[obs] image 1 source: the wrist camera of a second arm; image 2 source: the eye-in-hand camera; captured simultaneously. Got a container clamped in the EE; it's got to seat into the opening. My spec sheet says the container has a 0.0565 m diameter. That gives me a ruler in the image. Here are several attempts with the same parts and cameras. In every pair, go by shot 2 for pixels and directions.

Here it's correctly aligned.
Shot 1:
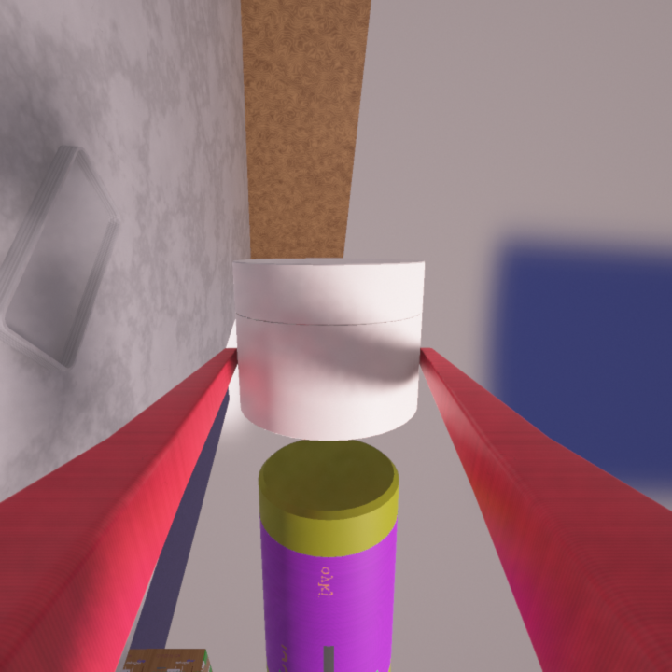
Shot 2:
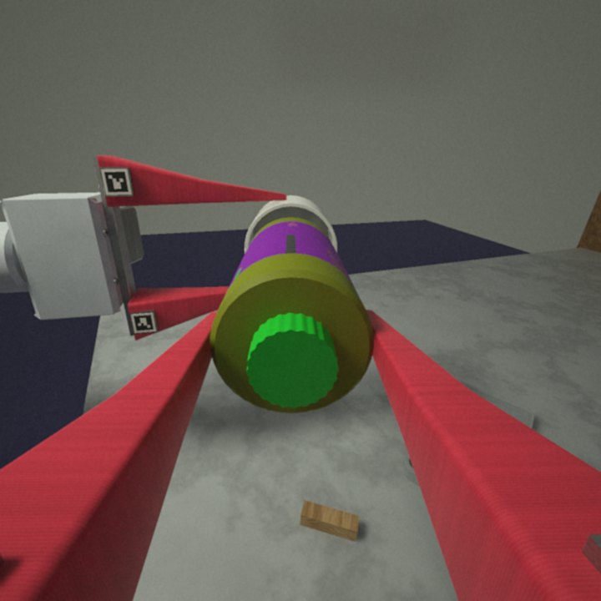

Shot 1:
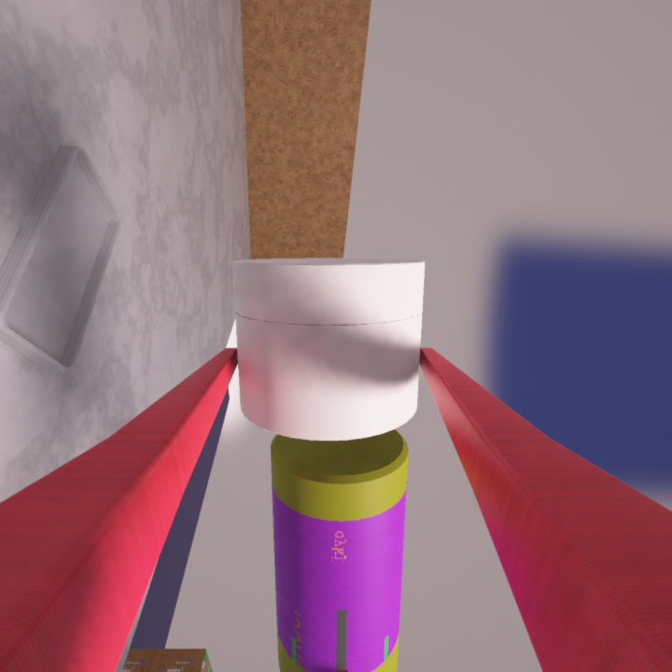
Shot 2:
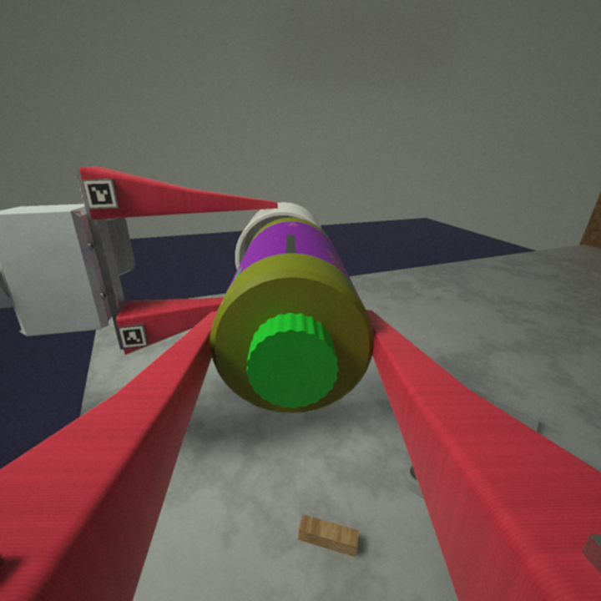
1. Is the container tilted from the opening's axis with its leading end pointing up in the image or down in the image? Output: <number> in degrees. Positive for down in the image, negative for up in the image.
0
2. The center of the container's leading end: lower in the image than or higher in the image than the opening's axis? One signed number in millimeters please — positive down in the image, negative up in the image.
-4.5
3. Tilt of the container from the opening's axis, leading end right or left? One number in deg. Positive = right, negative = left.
0

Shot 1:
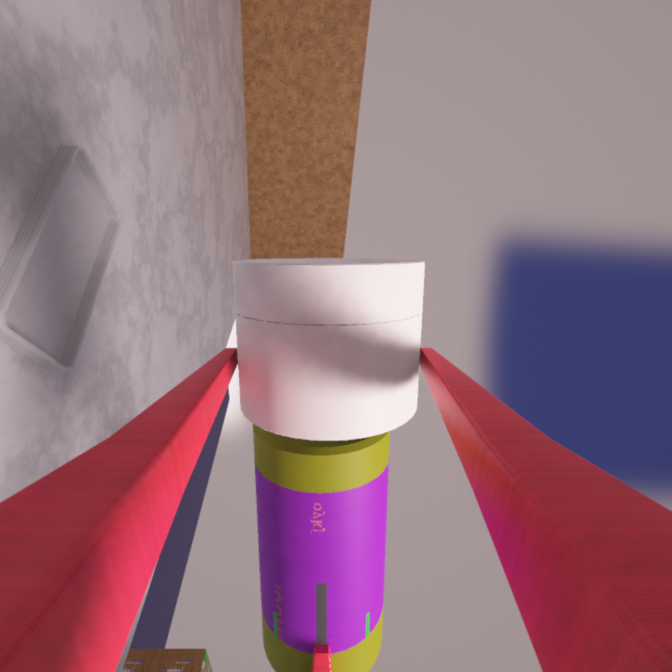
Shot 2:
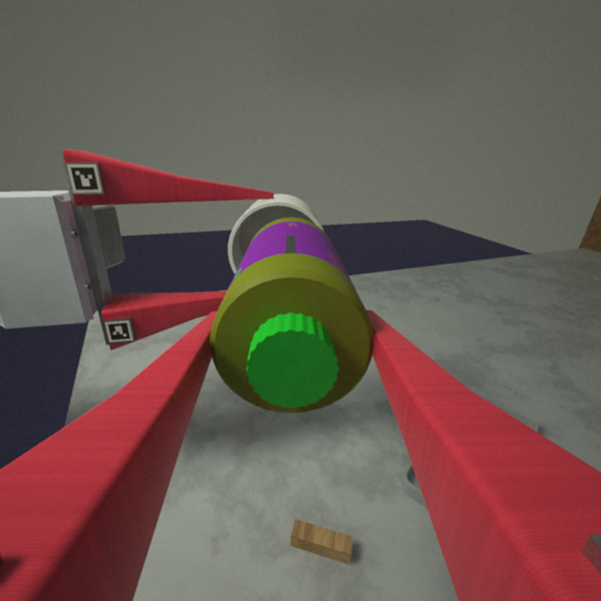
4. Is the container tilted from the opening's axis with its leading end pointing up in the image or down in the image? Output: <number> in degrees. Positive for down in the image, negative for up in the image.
0
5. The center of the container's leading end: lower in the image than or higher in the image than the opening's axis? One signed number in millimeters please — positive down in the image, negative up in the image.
2.8
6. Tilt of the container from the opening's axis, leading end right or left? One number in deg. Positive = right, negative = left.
0

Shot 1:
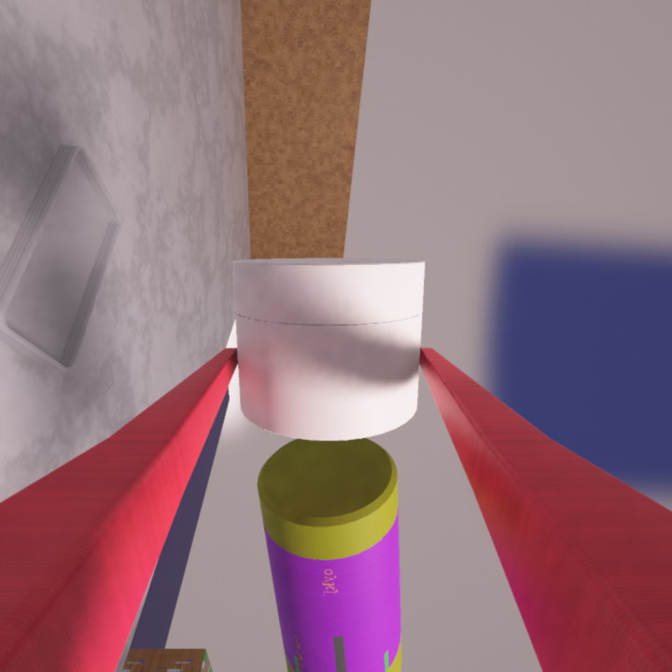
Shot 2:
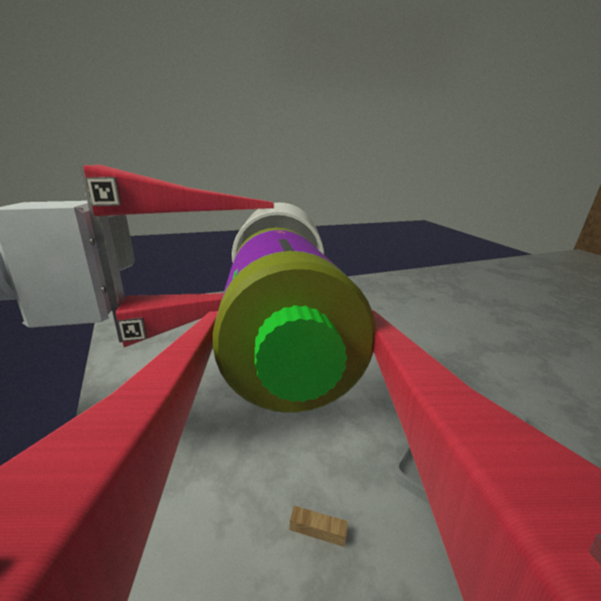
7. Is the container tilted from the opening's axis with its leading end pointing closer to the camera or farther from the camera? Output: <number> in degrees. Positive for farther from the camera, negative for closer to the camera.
5
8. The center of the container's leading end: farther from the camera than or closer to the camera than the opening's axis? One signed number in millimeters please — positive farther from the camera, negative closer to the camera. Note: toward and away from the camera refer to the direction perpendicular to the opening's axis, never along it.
0.8
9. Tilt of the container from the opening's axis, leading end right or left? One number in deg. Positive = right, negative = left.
-5

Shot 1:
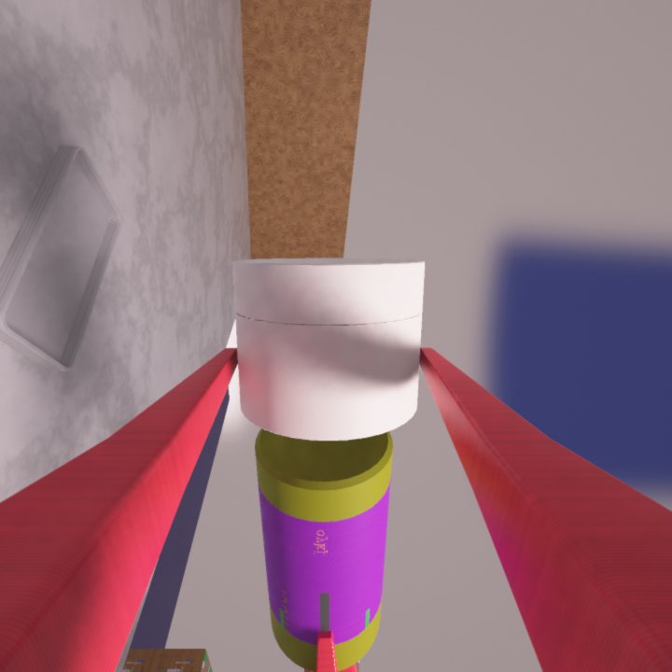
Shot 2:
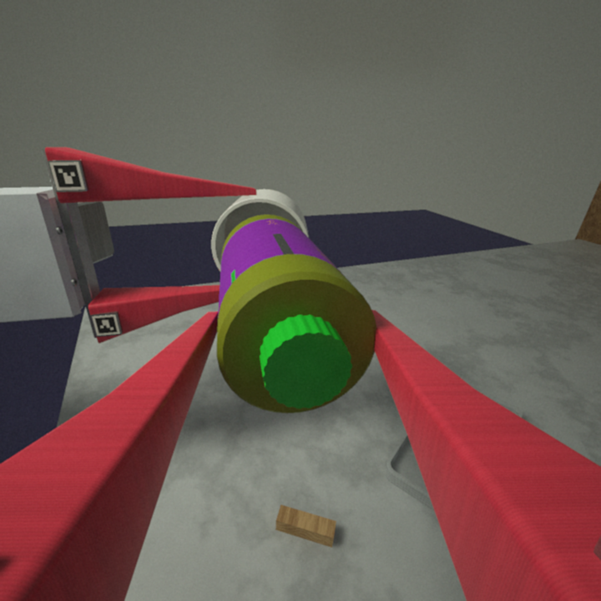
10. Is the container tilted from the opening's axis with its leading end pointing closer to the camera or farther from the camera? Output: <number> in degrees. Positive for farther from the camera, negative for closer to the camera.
3
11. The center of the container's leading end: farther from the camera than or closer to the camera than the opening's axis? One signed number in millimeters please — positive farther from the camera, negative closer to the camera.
0.4
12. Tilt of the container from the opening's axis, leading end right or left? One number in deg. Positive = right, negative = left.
-9

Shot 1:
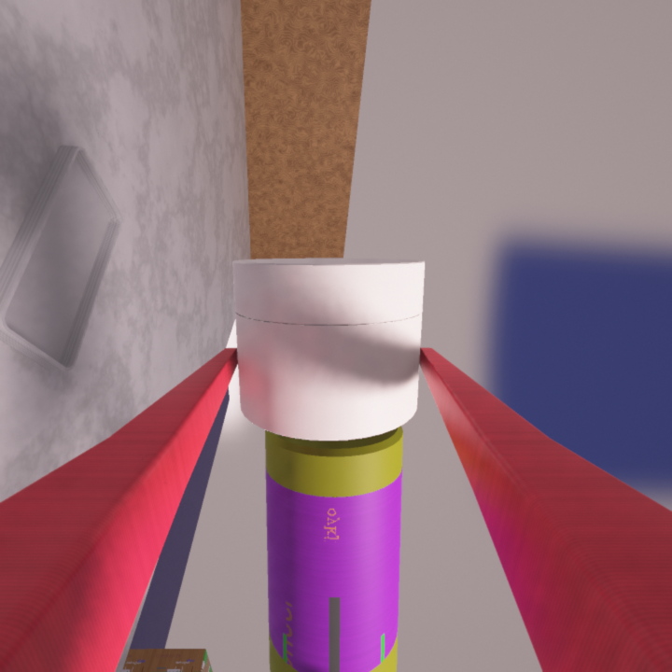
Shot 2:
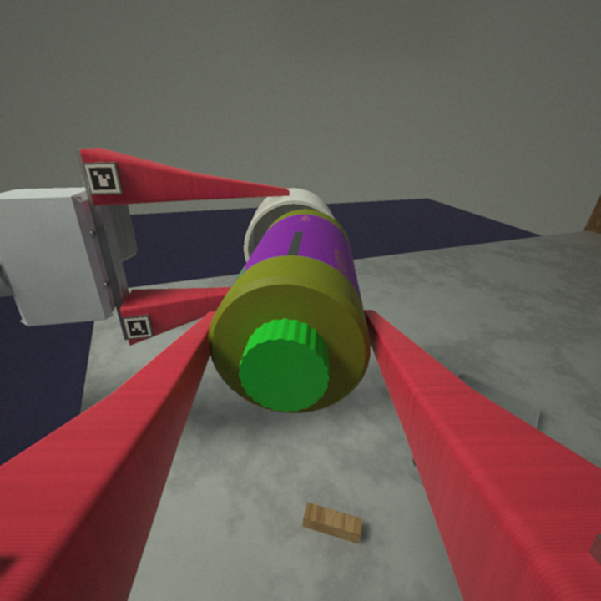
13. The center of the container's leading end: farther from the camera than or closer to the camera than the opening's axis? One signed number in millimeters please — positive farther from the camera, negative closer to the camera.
-1.6
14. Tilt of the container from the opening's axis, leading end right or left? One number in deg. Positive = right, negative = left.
6
